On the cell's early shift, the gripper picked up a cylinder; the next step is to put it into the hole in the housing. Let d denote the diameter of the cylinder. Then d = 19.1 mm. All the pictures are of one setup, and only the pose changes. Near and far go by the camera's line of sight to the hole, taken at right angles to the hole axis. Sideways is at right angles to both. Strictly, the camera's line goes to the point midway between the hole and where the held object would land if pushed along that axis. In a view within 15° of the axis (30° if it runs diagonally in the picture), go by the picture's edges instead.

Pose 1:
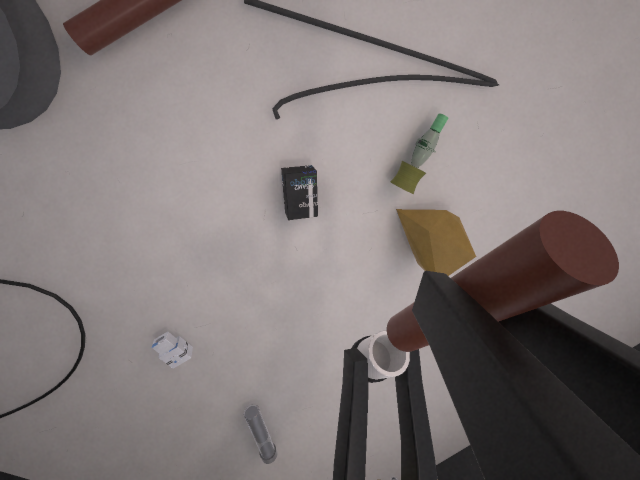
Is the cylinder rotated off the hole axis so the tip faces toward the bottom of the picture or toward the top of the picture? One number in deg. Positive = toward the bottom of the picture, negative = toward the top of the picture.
+1
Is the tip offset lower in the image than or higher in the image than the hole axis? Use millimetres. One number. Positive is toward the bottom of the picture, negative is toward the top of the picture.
-7
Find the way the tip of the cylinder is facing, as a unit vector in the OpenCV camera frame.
[-0.16, 0.45, 0.88]
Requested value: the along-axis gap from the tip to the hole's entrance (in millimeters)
25 mm

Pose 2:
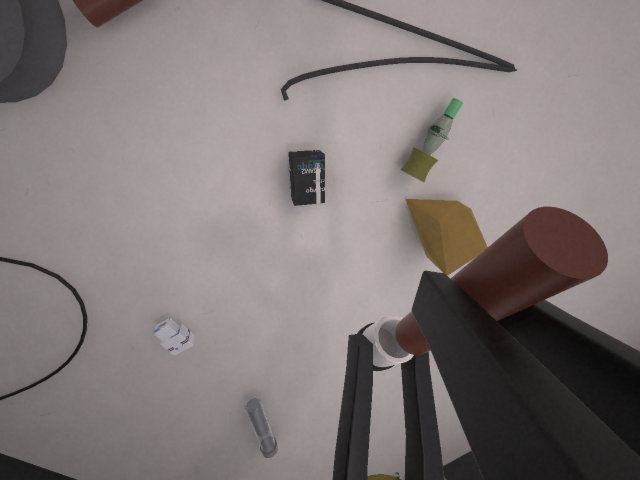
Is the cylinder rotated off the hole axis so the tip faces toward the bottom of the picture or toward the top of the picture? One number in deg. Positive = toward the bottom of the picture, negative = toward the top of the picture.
+4
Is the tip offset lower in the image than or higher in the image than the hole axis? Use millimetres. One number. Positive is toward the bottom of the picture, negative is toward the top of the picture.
+2
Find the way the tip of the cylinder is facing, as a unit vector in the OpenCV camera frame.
[-0.08, 0.48, 0.87]
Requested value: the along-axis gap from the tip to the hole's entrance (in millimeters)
13 mm

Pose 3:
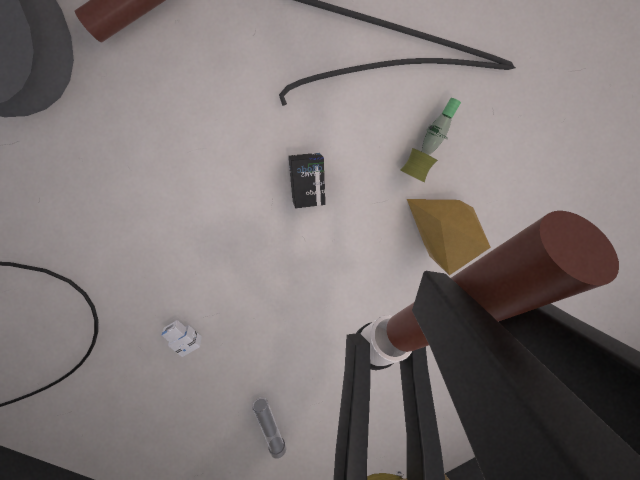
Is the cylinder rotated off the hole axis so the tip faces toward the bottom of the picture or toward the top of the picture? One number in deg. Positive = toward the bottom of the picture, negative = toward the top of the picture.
0
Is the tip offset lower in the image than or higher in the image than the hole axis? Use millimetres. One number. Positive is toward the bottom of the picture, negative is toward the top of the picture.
0
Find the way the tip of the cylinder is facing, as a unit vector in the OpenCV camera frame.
[-0.16, 0.45, 0.88]
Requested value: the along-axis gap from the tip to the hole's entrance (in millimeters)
15 mm

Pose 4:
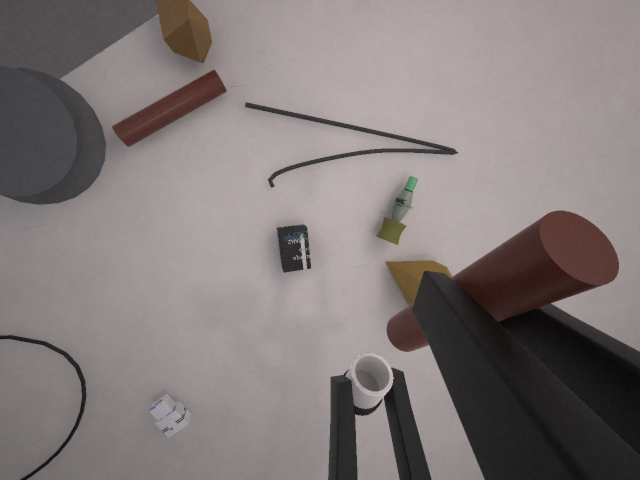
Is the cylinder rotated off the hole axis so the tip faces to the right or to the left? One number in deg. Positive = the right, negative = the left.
-2
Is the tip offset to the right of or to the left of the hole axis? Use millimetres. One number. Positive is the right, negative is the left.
+7
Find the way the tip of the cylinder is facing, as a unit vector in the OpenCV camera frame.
[-0.16, 0.45, 0.88]
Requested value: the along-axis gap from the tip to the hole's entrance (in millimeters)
39 mm

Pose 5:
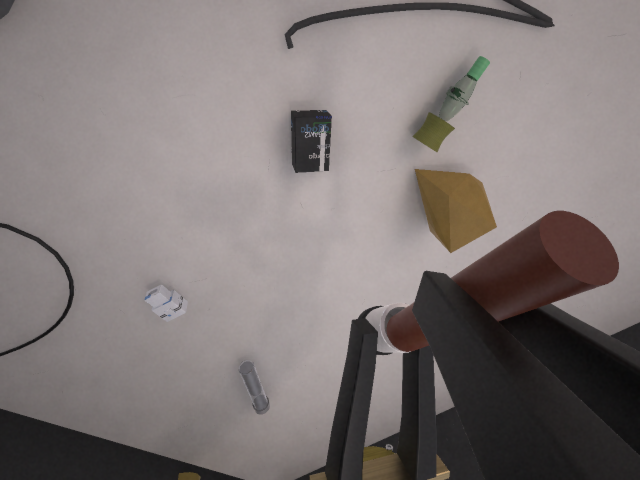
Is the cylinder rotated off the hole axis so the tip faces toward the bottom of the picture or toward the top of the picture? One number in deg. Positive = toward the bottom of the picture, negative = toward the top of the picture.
+9
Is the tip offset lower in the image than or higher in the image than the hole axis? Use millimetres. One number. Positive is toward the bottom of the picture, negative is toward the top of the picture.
+3
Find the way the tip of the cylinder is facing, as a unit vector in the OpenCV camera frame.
[-0.16, 0.45, 0.88]
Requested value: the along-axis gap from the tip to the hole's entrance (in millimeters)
2 mm

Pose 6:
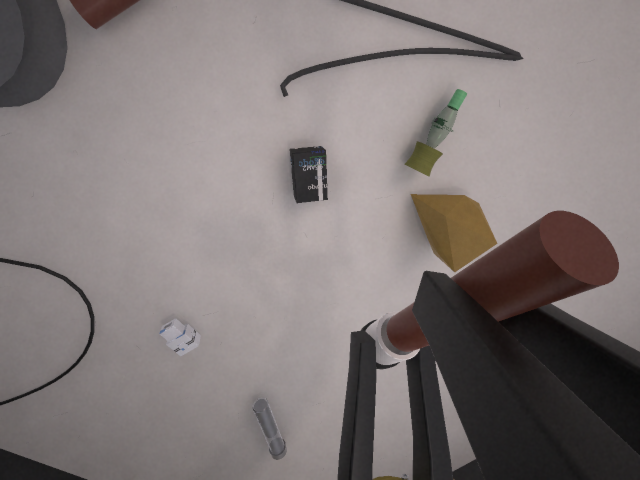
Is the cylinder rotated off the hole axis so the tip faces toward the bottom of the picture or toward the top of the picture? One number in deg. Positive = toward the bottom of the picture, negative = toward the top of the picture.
0
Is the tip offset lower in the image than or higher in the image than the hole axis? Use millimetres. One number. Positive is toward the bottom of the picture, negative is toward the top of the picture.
0
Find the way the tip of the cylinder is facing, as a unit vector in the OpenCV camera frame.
[-0.16, 0.45, 0.88]
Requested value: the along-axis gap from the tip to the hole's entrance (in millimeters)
6 mm

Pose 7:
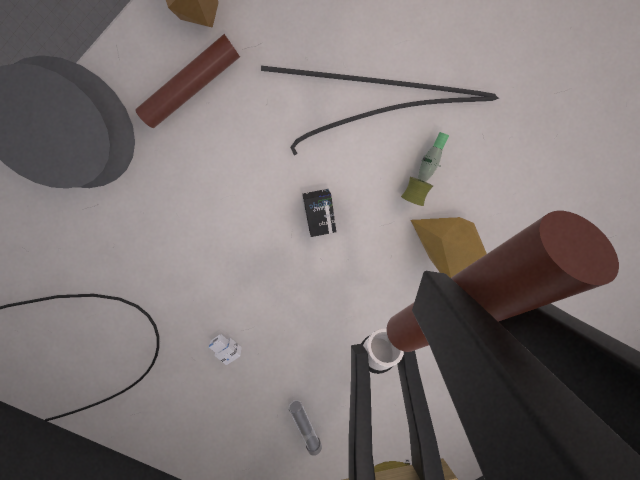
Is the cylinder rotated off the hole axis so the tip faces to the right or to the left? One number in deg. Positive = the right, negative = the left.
-7
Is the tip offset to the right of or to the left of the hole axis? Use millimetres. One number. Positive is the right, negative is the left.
-5
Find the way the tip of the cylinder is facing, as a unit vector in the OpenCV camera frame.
[-0.16, 0.45, 0.88]
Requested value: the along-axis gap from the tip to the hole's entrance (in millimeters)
60 mm

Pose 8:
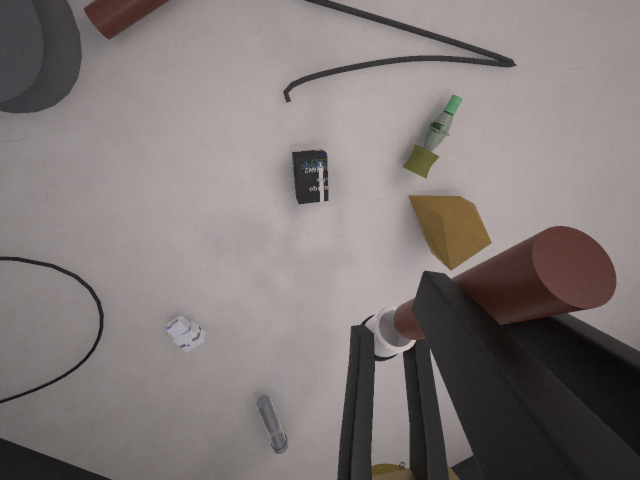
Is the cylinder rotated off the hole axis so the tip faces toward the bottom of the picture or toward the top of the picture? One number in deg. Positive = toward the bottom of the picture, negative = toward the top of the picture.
-4
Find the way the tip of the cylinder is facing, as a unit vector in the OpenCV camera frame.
[-0.08, 0.36, 0.93]
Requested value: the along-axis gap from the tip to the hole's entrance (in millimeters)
16 mm
